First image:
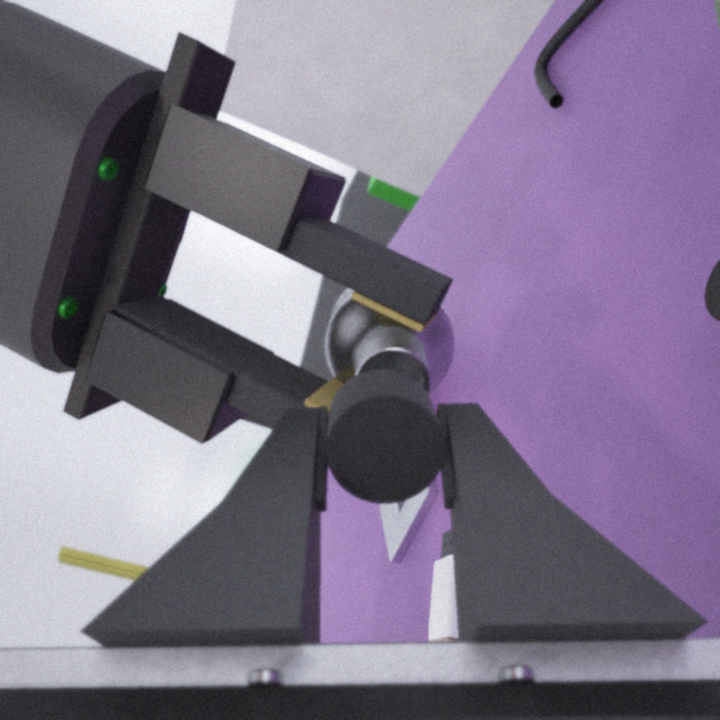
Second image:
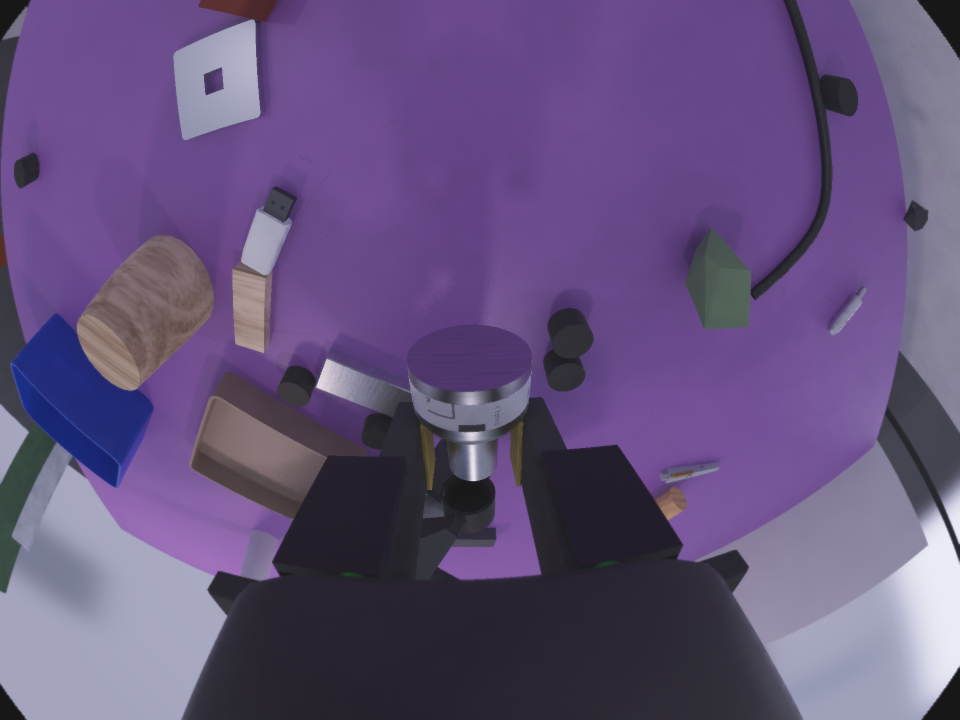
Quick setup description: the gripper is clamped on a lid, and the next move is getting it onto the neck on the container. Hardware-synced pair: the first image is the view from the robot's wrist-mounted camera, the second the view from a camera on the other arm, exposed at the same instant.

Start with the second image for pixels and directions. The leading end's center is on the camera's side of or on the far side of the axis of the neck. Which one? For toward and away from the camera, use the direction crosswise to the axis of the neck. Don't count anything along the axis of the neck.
Camera's side
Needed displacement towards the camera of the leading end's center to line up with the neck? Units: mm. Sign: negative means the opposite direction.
-1.7
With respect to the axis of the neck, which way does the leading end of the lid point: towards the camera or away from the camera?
Towards
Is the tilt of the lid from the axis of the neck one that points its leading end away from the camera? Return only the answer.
No
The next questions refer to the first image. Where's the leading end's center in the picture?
(381, 418)
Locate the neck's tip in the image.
(392, 385)
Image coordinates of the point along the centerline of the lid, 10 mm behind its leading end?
(384, 440)
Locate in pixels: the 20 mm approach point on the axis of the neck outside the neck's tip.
(395, 421)
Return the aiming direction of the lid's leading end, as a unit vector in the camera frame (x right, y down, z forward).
[-0.02, -0.31, 0.95]
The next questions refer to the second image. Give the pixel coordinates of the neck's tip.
(473, 462)
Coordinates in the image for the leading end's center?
(467, 491)
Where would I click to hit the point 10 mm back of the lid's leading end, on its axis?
(468, 505)
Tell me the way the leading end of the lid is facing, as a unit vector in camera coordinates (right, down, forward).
[-0.04, -0.81, -0.58]
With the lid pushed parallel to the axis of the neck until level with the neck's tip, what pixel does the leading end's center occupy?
(466, 466)
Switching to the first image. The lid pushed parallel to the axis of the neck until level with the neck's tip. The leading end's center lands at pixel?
(380, 391)
